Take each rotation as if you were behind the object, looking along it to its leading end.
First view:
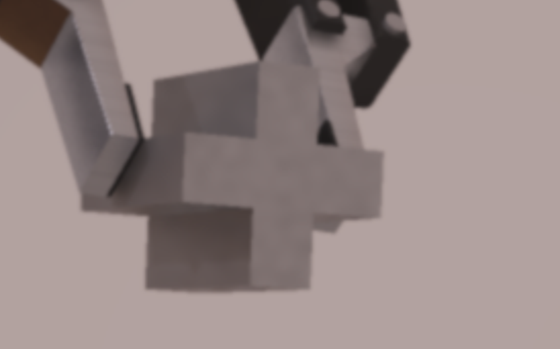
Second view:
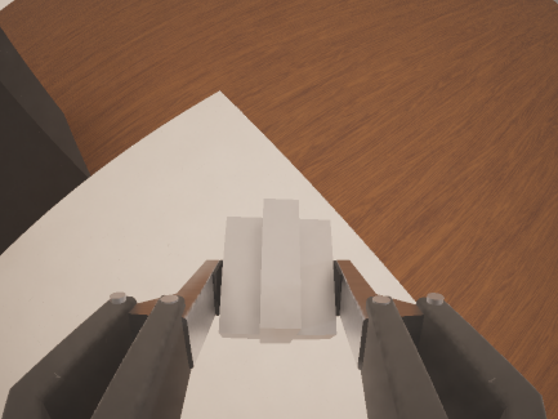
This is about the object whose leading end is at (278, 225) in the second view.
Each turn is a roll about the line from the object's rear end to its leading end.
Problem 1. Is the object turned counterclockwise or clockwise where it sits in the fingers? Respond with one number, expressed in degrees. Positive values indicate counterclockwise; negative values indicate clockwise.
-4

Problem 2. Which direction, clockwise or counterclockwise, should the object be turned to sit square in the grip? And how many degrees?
4 degrees counterclockwise
